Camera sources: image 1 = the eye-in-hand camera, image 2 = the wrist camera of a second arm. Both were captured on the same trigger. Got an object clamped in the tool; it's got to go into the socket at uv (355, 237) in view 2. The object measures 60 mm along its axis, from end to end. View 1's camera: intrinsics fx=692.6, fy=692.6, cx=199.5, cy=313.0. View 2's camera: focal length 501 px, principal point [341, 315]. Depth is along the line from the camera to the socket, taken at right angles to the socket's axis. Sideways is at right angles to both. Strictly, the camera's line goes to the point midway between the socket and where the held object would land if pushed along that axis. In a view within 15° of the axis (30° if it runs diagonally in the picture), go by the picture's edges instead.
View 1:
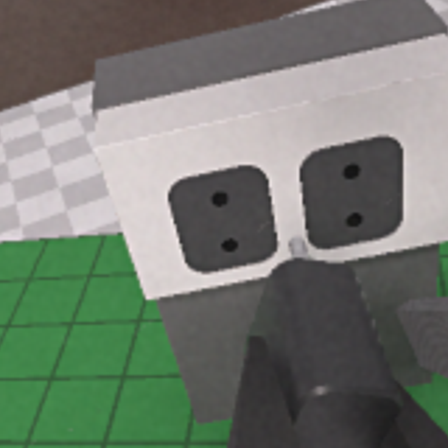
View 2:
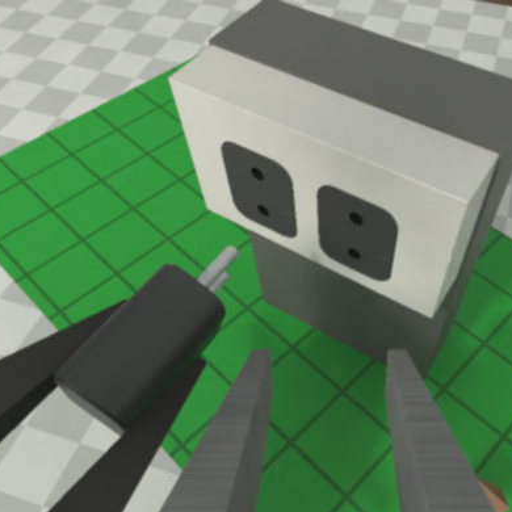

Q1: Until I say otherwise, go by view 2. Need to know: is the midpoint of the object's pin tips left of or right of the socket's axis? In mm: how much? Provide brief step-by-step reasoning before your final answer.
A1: Tip at [229, 262], socket at [355, 237]
Gap along the axis ≈ 36.9 mm
Pushed straight in, it lands at [292, 193]
Its miss has a component of 76.0 px left
Scale that way ≈ 2.8 px/mm
Offset = 76.0 / 2.8 = 27.1 mm
So: Left, 27.1 mm
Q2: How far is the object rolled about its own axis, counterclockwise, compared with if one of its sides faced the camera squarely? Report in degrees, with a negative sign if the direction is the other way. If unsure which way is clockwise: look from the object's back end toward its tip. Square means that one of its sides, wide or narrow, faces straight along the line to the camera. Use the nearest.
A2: 9
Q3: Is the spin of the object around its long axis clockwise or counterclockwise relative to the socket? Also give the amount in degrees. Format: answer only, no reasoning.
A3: Clockwise, 23 degrees
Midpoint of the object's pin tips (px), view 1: [286, 268]
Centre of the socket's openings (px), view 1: [352, 196]
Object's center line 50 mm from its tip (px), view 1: [321, 409]
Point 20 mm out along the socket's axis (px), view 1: [368, 234]
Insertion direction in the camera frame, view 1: [-0.07, -0.68, 0.73]
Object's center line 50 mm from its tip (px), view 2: [120, 382]
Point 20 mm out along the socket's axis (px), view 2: [325, 275]
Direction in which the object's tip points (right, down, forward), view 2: [0.51, -0.72, 0.46]
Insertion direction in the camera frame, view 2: [0.51, -0.72, 0.46]
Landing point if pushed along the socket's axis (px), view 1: [267, 194]
